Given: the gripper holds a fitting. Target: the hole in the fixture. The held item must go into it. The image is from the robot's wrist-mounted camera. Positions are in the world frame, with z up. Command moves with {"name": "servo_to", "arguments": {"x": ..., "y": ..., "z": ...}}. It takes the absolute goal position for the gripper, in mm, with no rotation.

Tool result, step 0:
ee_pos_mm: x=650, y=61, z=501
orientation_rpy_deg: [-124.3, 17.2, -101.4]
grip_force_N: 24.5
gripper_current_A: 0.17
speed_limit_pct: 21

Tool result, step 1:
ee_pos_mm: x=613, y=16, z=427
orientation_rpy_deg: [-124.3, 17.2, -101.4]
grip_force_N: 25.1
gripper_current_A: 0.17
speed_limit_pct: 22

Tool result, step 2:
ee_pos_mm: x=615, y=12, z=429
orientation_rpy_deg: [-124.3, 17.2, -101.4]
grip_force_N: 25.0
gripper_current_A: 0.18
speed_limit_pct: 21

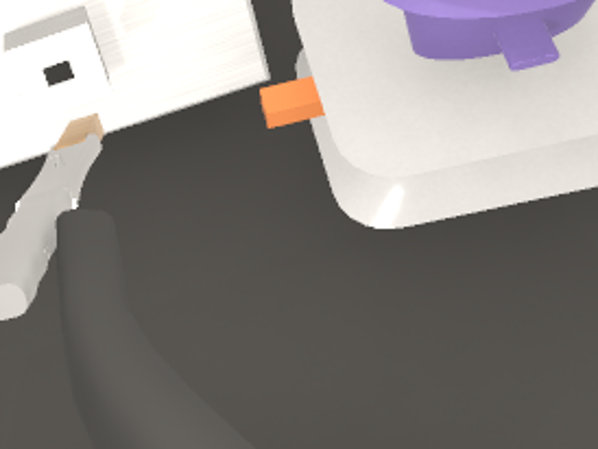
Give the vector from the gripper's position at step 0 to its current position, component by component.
x=-35, y=-49, z=-72
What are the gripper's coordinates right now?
x=615, y=12, z=429
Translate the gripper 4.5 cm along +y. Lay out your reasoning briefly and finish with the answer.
Now at x=615, y=12, z=429
Move by x=0, y=45, z=0
x: 615 + 0 = 615
y: 12 + 45 = 57
z: 429 + 0 = 429
Answer: {"name": "servo_to", "arguments": {"x": 615, "y": 57, "z": 429}}
